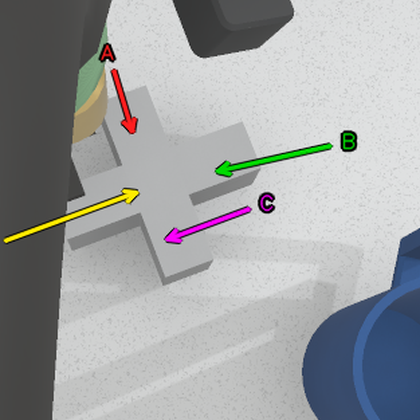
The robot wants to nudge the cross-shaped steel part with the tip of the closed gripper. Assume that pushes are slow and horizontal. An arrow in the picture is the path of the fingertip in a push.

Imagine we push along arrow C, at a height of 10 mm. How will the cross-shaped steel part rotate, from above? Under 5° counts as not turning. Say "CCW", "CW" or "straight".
CW
